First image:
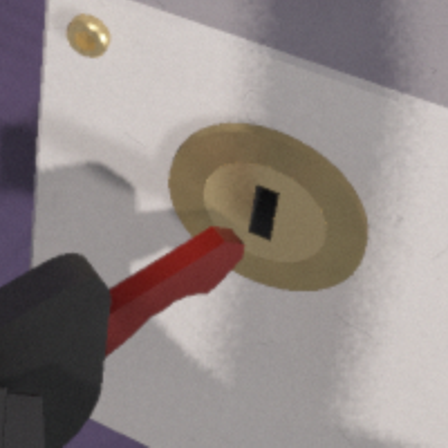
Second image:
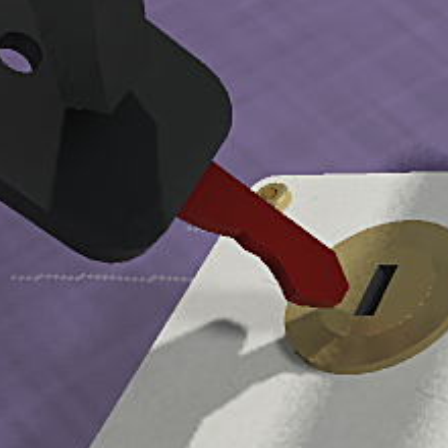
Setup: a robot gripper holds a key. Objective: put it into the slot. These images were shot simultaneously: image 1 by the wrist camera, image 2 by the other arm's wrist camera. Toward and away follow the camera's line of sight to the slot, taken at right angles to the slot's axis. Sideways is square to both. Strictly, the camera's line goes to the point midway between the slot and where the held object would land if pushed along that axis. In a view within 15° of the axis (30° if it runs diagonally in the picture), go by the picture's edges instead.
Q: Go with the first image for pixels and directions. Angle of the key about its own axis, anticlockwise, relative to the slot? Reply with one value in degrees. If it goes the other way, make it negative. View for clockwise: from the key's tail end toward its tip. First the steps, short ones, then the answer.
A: Across its tip, its midline runs from [229, 235] to [244, 251]
Matched to the slot, that would run from [229, 235] to [244, 251]
So it's rolled about 0°
Final answer: 0

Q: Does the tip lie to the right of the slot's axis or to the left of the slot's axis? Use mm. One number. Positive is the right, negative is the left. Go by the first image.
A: -1.6

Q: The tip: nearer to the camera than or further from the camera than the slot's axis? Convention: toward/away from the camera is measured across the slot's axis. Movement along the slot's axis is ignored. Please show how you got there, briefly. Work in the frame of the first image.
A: The first image: tip at [236, 243], slot at [263, 212]
The second image: tip at [340, 297], slot at [376, 290]
Let g be the gap along the axis, d the offset away from the first image's camera, and s the offset to the right in the first image
s ≈ -1.6 mm
In the first image it looks 3.8 mm out along the axis: 0.76 g + 0.65 d + 0.01 s = 3.8
In the second image it looks 1.1 mm out along the axis: 0.78 g - 0.42 d - 0.47 s = 1.1
Solving: g = 2.2 mm, d = 3.3 mm
Final answer: Further
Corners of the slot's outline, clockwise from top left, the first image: [256, 183], [279, 192], [270, 241], [247, 231]
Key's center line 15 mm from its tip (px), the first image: [122, 315]
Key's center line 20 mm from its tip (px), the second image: [174, 176]
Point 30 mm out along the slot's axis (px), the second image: [243, 55]
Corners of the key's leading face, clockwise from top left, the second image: [339, 293], [349, 286], [342, 301], [331, 308]
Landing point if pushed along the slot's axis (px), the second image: [349, 312]
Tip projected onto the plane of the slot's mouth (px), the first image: [242, 226]
